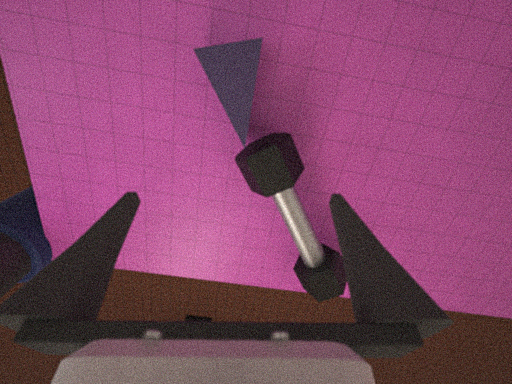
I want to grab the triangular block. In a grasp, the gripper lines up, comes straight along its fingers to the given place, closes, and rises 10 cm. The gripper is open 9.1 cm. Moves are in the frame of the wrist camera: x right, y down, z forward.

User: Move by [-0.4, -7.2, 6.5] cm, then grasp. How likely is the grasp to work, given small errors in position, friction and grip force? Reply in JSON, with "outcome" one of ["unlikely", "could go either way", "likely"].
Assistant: {"outcome": "could go either way"}
